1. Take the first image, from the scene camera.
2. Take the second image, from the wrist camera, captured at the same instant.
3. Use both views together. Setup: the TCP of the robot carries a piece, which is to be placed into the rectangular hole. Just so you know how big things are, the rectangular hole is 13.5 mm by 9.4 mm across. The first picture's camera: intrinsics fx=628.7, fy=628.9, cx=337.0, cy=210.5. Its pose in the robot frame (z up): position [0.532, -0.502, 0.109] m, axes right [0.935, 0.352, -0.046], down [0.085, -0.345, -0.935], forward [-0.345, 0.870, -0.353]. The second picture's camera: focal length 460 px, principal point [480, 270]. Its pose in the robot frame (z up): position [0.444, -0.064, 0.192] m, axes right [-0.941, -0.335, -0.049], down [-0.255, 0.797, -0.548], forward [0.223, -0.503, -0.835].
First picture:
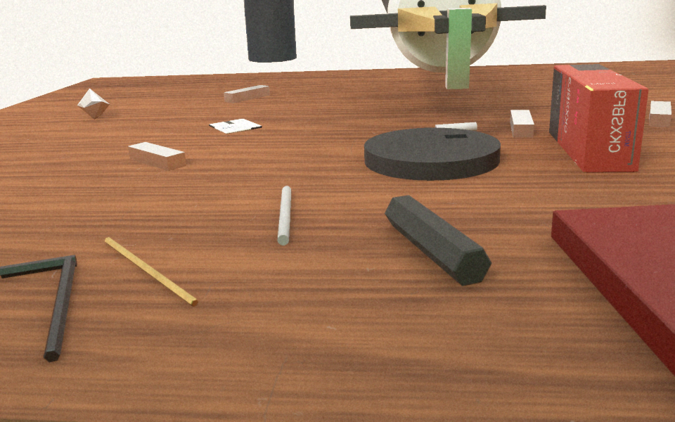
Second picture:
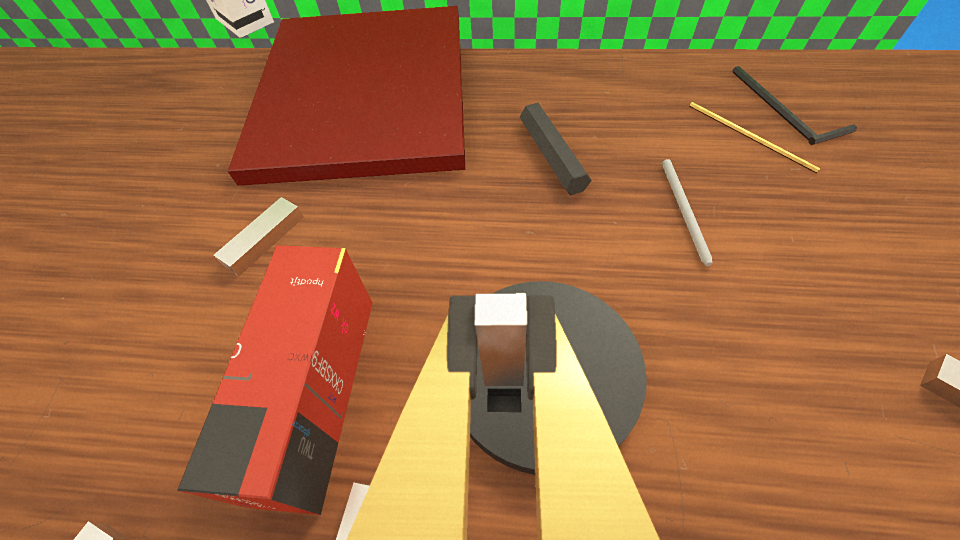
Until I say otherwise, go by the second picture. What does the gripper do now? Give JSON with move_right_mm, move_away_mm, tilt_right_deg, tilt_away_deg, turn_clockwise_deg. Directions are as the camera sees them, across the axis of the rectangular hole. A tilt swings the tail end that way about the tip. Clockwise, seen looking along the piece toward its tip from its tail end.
{"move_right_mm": -0.1, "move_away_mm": 0.2, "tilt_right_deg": 1, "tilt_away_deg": 0, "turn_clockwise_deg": 0}
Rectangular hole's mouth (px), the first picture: [456, 136]
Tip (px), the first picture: [456, 87]
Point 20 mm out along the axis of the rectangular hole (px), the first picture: [456, 104]
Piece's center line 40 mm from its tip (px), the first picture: [459, 18]
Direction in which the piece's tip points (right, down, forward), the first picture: [0.03, 0.93, 0.35]
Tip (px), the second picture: [503, 373]
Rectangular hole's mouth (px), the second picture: [504, 400]
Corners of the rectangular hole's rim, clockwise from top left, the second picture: [487, 388], [520, 388], [521, 412], [487, 412]
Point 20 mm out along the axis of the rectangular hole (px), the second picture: [503, 382]
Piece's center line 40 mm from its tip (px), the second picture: [501, 319]
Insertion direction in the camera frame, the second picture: [0.05, 0.55, 0.84]
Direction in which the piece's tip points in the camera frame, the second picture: [0.06, 0.55, 0.83]
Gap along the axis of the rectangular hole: 30.3 mm
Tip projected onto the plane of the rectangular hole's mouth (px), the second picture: [504, 400]
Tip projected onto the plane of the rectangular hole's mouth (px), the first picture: [455, 136]
